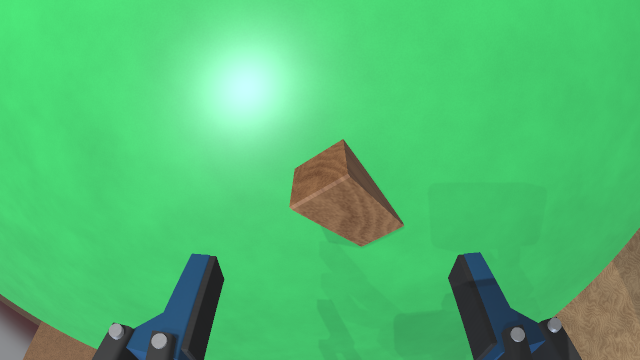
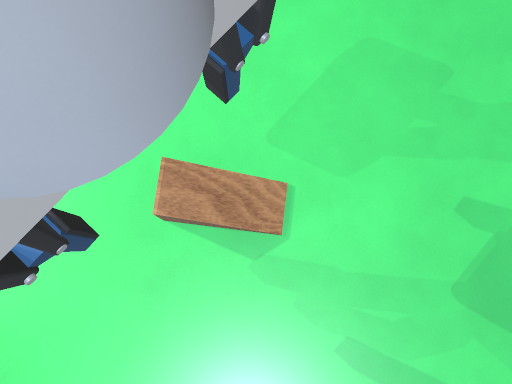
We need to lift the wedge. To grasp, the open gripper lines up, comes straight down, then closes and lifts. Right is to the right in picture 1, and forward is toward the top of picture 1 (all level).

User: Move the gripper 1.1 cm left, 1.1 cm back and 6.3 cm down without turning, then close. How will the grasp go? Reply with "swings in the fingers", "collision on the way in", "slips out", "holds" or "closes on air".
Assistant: holds

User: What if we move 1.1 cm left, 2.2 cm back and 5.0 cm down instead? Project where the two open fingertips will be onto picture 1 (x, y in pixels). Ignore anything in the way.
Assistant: (232, 220) and (389, 221)

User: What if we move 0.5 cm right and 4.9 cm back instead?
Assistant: (257, 334) and (429, 331)

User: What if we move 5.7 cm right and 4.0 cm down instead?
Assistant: (374, 198) and (524, 196)
